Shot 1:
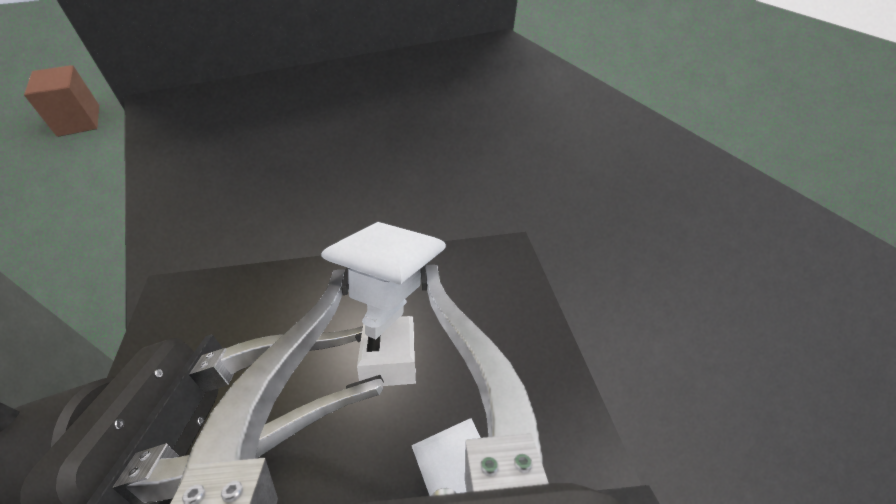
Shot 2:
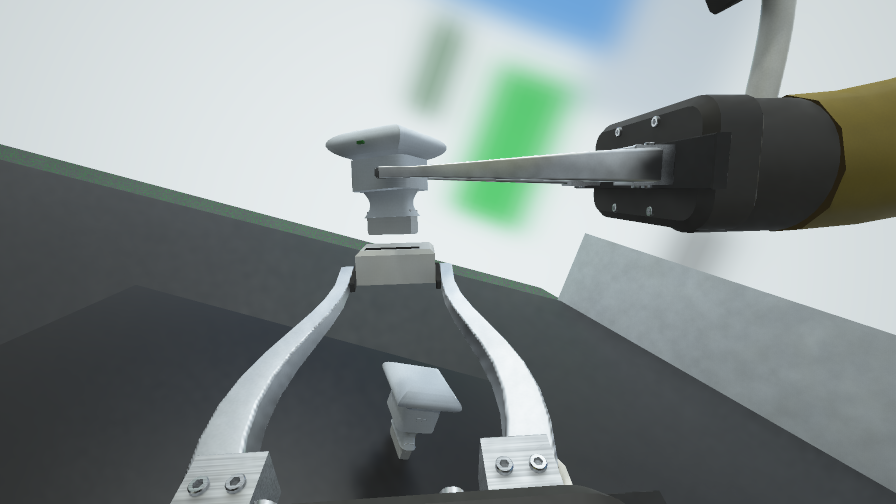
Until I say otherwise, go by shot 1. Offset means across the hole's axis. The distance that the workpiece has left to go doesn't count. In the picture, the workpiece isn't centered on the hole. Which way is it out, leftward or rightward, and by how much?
Rightward, 5.8 mm
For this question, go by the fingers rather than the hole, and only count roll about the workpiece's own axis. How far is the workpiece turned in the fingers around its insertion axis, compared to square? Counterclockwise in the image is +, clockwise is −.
-31°
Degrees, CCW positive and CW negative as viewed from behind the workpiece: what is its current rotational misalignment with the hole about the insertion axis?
-31°
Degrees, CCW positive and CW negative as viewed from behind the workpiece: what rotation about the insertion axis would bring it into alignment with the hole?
31°
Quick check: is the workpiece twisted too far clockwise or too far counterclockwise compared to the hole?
clockwise
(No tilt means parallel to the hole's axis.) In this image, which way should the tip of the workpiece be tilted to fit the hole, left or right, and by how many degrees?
Right, 5 degrees
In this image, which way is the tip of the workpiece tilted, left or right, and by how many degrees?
Left, 5 degrees
